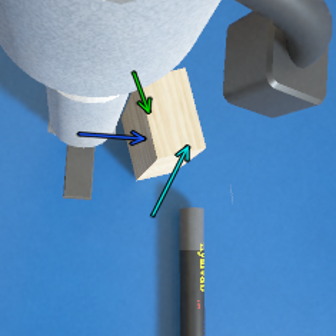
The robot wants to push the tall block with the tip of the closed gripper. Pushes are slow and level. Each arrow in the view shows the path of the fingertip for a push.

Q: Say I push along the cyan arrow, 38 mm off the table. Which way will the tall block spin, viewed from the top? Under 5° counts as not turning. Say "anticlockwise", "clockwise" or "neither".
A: anticlockwise
